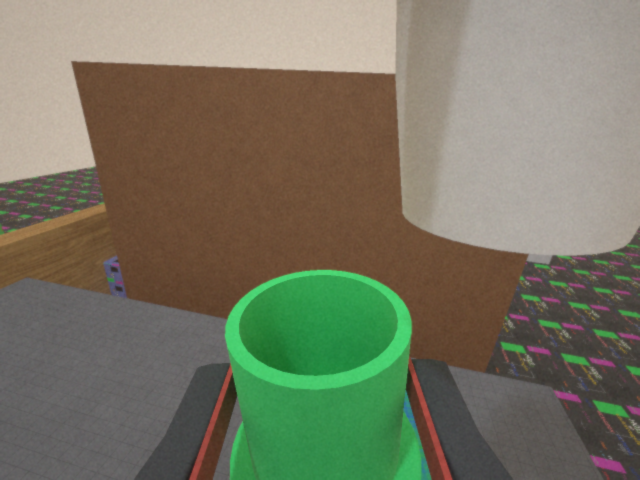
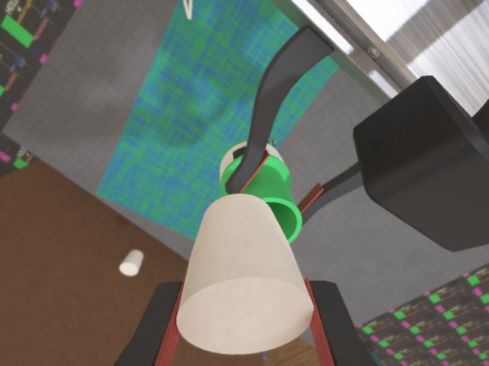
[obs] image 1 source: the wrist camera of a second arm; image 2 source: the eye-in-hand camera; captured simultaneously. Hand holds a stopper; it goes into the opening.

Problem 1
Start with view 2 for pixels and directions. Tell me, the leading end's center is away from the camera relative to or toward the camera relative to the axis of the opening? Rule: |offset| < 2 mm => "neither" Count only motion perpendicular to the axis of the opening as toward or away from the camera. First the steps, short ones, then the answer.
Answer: View 2: leading end at [238, 223], opening at [267, 226]
View 1: leading end at [500, 215], opening at [318, 313]
Let g be the gap along the axis, d the offset away from view 2's camera, and s the offset to the right in view 2
s ≈ -12.9 mm
In view 2 it looks -4.4 mm out along the axis: 0.67 g + 0.74 d + 0.05 s = -4.4
In view 1 it looks 28.6 mm across the axis (right is positive): -0.67 d - 0.74 s = 28.6
Solving: g = 25.8 mm, d = -28.4 mm
So: Toward

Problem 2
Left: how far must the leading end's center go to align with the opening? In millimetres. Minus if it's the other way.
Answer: -12.9

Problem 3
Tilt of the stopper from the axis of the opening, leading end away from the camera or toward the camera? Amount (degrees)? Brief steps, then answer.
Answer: If it were straight, the stopper would be seen about 40° from end-on
It's seen about 41° from end-on
Its back end leans 41 - 40 = 1° away from the camera, so its leading end points toward the camera
So: Toward, 1 degree

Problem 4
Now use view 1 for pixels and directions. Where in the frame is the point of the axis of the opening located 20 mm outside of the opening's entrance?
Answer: [313, 229]

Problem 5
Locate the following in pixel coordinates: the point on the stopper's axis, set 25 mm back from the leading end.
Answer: [542, 18]

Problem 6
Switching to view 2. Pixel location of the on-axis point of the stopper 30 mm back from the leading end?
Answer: [243, 289]

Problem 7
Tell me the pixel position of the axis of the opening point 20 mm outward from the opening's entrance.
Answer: [274, 253]

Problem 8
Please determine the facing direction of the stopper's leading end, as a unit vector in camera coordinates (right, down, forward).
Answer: [-0.07, -0.52, 0.85]

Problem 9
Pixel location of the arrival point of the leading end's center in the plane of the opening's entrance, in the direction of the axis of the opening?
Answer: [234, 190]

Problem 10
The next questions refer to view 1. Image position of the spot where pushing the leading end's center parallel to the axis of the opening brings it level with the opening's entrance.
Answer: [473, 345]

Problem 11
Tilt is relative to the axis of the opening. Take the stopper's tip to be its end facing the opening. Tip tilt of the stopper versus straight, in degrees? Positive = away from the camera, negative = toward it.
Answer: -2°

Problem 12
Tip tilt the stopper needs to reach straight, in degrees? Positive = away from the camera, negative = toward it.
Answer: +2°
